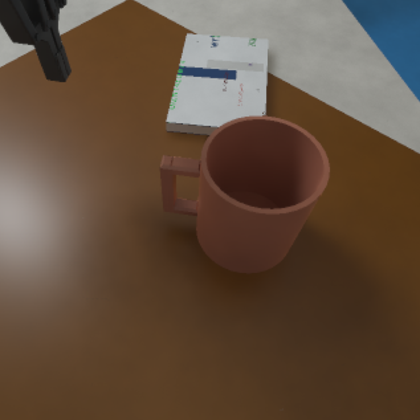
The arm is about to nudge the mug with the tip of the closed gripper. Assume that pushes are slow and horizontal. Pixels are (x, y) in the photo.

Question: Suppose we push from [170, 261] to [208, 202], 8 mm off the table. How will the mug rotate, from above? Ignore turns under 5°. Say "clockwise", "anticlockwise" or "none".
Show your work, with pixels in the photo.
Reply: In the photo, it goes mostly up.
The center of mass is at [243, 203]. Projected to the push's height, it's at [238, 223].
The push's line passes left of the center of mass.
Pushing up, left of the center of mass, turns it clockwise.
Answer: clockwise
